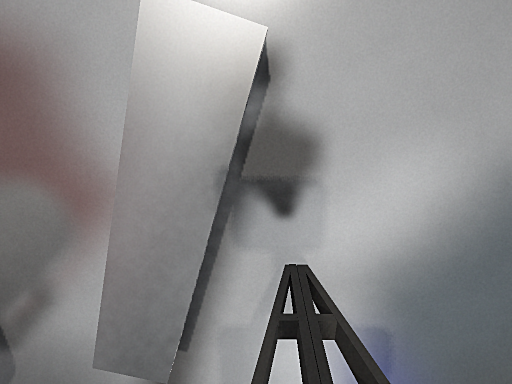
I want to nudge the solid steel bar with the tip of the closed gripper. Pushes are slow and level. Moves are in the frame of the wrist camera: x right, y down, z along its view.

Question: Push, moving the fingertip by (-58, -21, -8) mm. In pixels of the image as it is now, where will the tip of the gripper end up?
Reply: (147, 220)

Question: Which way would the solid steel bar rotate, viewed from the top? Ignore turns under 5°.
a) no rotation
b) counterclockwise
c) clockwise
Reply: b
